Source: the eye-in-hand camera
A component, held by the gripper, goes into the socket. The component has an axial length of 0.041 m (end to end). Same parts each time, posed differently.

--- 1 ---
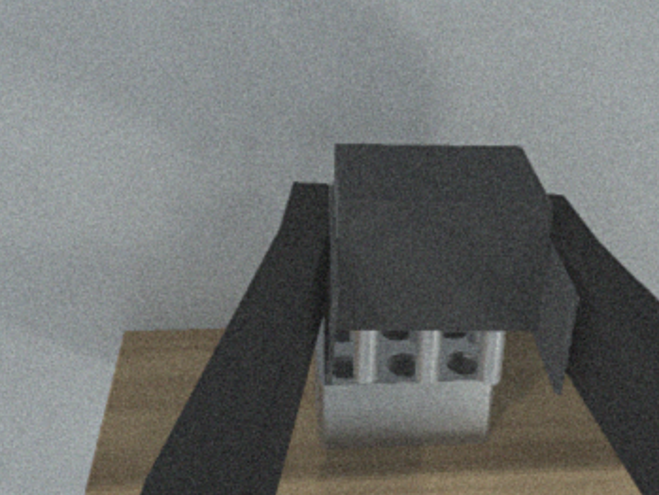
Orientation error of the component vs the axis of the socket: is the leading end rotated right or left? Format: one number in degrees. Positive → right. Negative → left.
-1

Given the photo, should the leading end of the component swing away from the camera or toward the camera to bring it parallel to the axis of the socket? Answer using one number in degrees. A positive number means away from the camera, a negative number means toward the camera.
0

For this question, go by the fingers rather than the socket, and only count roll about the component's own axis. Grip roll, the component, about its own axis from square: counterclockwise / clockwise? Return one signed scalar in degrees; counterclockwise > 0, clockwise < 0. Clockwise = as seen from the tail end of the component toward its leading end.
0
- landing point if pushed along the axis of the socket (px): (422, 369)

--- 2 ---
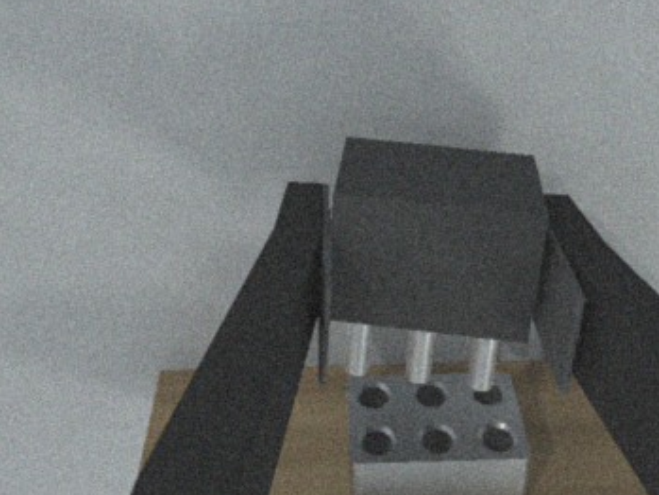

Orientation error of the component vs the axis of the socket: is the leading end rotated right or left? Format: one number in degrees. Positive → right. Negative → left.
-4

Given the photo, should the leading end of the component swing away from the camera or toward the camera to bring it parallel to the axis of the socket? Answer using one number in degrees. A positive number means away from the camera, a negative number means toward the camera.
6

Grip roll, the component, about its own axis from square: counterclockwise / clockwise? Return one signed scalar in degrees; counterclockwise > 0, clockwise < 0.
-7
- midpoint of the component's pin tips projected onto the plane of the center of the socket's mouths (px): (416, 404)

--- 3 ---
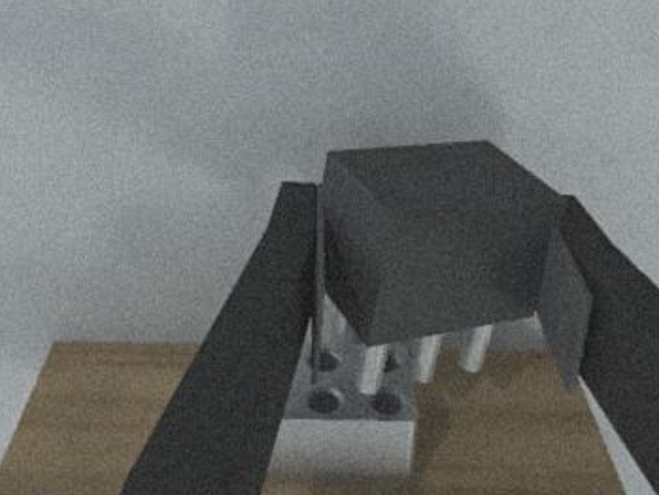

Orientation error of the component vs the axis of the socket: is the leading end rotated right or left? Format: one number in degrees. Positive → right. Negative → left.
-7

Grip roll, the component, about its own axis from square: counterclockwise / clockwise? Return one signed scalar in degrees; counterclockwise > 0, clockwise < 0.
25
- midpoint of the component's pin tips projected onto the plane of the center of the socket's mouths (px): (403, 367)

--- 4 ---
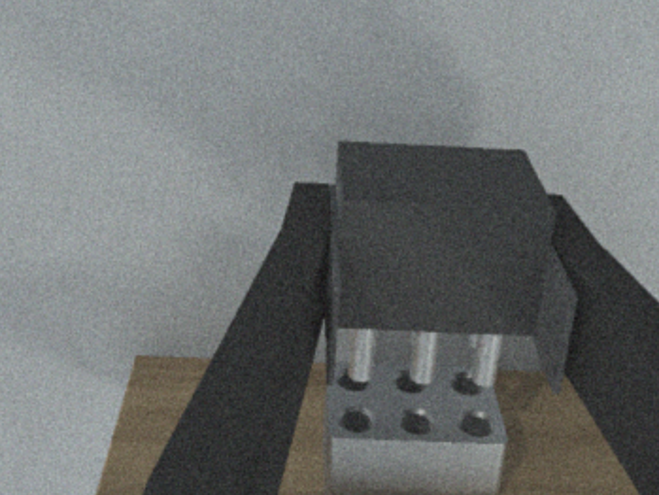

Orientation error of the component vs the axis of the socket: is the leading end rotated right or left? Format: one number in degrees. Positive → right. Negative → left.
0

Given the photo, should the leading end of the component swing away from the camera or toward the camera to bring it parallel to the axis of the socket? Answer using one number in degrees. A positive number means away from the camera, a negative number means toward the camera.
0

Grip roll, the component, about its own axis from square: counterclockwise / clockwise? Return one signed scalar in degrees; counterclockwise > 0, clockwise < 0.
0
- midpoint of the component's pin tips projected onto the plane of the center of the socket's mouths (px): (413, 400)
